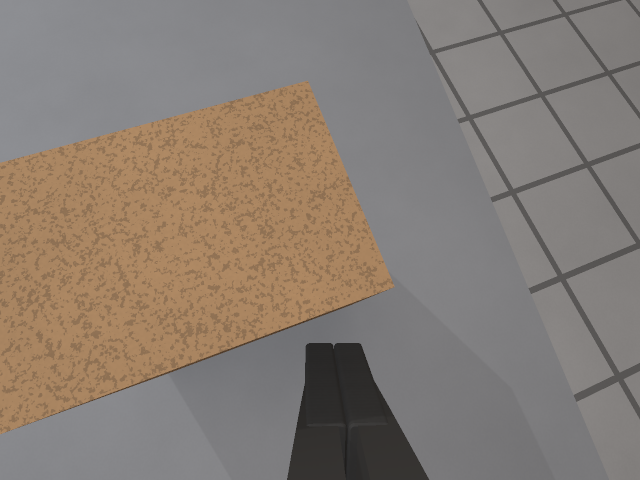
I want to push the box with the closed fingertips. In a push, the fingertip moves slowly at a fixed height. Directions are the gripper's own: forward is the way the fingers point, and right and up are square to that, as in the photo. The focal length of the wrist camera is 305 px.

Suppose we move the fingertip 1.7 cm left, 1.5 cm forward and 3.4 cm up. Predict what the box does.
It slides, and turns counterclockwise by about 25° (seen from above).

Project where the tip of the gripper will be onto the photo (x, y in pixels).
[289, 268]

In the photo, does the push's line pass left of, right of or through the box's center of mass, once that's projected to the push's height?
Right of it

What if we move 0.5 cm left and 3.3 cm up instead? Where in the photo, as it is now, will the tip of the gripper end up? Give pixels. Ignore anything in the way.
[322, 281]
